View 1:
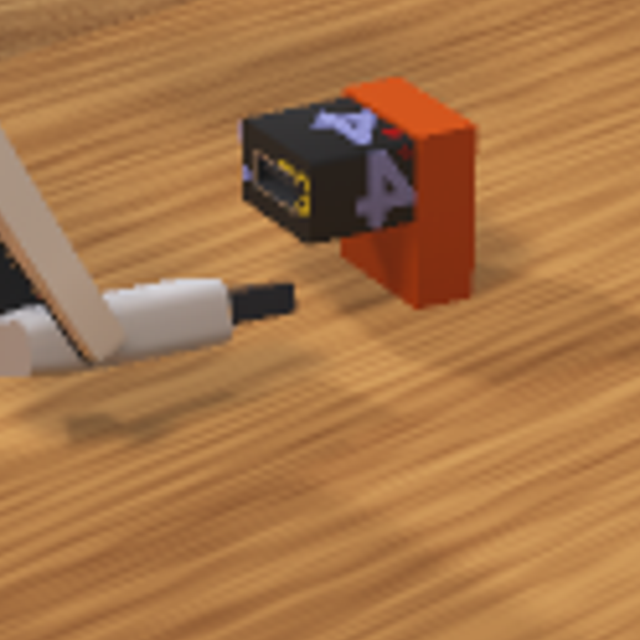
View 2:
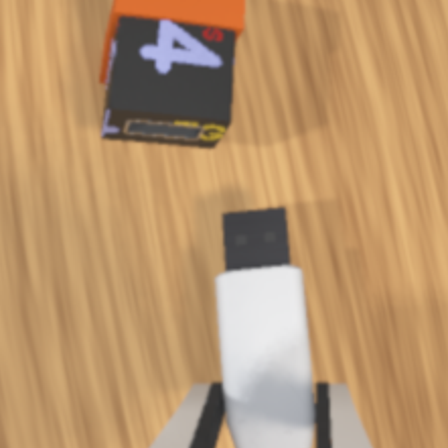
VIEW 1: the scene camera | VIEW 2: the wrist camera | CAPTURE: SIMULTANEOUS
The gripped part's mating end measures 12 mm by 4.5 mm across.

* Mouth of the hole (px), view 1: (275, 181)
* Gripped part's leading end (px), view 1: (274, 297)
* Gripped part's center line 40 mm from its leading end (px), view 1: (35, 343)
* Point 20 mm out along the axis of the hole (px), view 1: (156, 207)
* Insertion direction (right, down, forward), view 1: [0.87, -0.19, 0.46]
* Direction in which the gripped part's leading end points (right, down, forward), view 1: [0.83, -0.15, 0.55]
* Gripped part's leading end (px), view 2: (254, 213)
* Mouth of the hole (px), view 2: (164, 129)
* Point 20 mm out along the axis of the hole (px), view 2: (157, 241)
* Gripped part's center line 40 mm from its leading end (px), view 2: (272, 427)
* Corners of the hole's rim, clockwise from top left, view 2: (129, 120), (202, 128), (196, 138), (126, 132)
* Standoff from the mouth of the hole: 11.0 mm
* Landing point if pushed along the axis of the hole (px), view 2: (255, 158)
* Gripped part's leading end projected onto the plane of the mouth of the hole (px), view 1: (339, 282)
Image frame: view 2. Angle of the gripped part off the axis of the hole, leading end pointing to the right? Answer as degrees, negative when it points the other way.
-5
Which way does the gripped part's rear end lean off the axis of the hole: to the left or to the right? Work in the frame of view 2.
Right
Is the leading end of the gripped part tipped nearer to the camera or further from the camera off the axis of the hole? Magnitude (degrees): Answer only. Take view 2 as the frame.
Further, 3°
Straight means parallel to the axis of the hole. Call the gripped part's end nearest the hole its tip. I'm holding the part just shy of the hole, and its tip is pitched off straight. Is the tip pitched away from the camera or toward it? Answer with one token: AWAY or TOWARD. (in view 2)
AWAY
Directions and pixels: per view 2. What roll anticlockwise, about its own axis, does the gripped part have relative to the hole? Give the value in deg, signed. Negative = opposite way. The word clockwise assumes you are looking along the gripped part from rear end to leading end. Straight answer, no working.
+22
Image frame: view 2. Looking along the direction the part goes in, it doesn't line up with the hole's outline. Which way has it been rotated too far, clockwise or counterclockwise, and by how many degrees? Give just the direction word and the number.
counterclockwise 22
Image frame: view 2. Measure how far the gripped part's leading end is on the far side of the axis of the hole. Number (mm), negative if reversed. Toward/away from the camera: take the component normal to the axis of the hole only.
+12.8
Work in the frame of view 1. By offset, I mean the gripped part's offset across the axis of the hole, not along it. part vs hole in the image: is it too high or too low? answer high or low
low
